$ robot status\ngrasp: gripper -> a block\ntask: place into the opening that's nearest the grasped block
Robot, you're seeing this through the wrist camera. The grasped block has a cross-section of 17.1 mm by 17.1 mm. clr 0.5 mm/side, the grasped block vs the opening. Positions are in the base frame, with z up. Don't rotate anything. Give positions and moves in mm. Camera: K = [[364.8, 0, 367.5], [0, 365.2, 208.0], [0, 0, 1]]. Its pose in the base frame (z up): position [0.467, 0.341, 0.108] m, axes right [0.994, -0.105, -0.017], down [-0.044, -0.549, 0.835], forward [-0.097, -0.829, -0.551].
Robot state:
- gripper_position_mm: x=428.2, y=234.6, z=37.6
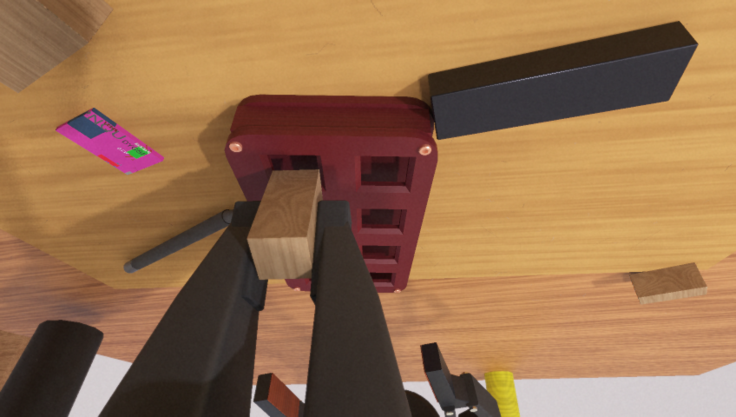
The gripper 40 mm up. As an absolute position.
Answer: x=428.2, y=234.6, z=77.6
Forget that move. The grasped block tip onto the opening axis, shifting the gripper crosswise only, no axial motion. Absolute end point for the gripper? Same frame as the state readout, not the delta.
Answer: x=426.5, y=237.3, z=37.6
